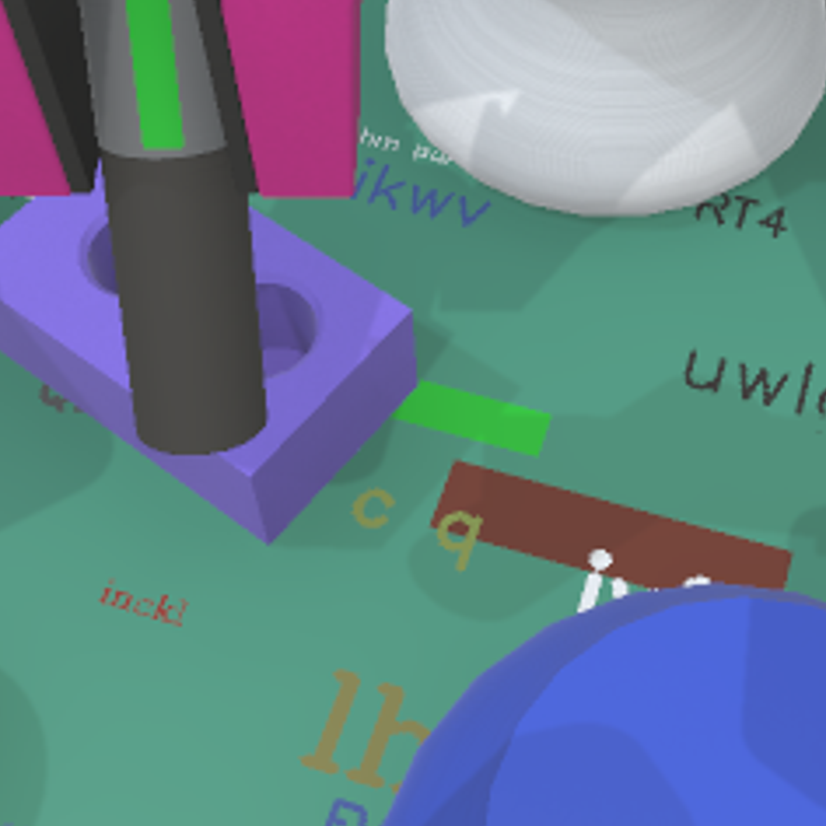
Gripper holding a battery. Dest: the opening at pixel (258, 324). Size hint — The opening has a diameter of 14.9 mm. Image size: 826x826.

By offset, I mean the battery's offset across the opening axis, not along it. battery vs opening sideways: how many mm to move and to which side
9.4 mm, right
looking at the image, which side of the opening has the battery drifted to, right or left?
left
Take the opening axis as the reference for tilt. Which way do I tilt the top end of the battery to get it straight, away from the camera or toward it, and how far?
Toward the camera, 29.1 degrees
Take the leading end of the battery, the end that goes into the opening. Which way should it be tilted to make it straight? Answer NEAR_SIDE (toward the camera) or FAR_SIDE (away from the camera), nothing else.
FAR_SIDE
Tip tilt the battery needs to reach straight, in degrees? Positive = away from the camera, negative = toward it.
+29.1°
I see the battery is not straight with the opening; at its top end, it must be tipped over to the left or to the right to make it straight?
It must be tipped to the left.
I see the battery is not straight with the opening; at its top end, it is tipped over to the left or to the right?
It is tipped to the right.
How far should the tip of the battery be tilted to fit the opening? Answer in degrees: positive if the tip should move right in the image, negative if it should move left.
+8.1°
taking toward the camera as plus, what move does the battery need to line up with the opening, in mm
-23.9 mm
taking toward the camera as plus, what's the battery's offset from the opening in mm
+23.9 mm
